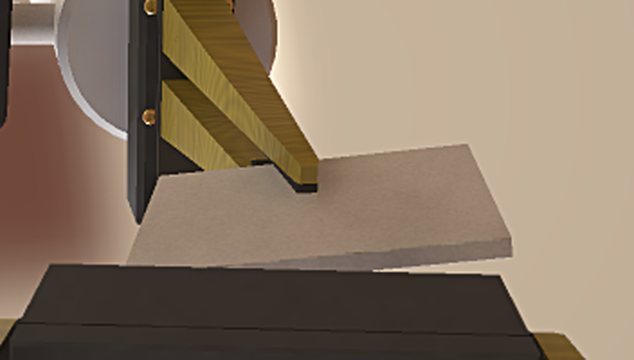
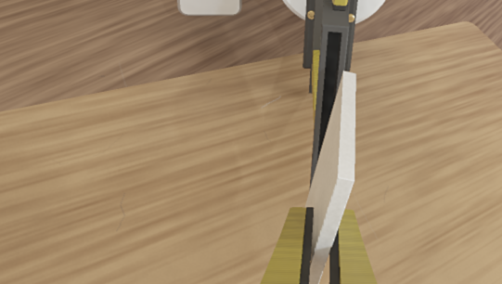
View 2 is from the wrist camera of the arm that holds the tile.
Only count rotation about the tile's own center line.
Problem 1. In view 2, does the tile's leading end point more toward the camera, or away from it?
away
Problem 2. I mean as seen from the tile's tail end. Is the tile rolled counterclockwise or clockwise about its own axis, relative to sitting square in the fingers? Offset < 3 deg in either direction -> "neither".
clockwise
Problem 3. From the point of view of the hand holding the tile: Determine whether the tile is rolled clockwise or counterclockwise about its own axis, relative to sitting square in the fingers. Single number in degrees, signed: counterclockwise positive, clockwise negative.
-10
